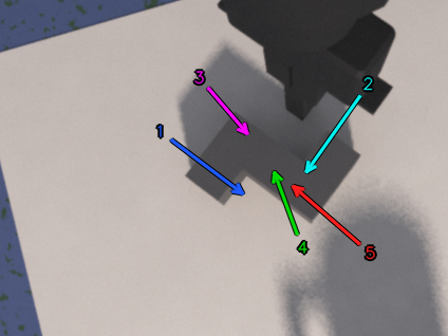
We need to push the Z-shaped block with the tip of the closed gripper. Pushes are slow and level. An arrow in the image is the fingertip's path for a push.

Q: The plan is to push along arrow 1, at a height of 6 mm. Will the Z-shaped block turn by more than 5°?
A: Yes.
